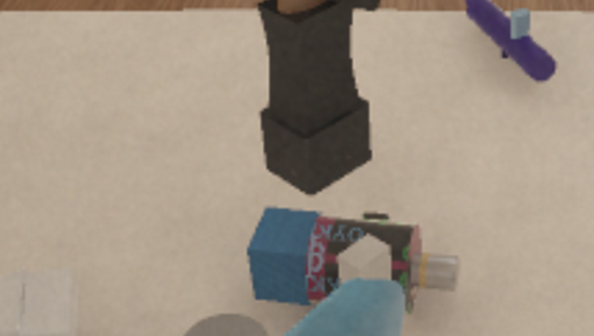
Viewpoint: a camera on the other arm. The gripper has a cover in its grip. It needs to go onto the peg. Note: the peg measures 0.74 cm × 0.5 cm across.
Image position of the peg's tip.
[363, 251]
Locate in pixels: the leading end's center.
[319, 164]
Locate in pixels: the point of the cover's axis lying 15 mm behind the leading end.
[312, 80]
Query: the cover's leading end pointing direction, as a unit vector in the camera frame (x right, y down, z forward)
[-0.01, 0.84, 0.54]
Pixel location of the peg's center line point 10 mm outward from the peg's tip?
[360, 203]
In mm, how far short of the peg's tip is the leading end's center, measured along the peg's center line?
20.4 mm
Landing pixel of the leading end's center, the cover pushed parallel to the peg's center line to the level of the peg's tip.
[328, 265]
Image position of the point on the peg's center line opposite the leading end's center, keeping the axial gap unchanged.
[356, 150]
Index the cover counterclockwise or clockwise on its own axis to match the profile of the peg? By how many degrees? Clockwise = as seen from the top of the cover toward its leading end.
2° counterclockwise
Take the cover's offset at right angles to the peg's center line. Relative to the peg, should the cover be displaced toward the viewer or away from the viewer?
Away from the viewer
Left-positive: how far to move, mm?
-5.9 mm
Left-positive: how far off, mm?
5.9 mm
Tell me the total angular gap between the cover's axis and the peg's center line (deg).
0
